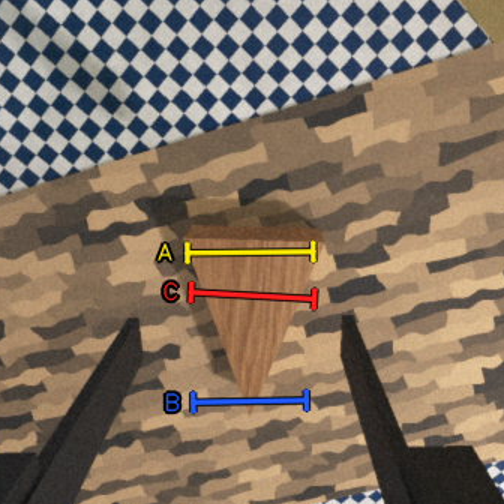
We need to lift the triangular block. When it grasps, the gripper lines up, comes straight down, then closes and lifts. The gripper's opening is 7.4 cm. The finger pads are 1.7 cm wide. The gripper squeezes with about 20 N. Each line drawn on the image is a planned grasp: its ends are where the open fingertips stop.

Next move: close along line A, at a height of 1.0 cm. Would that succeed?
No
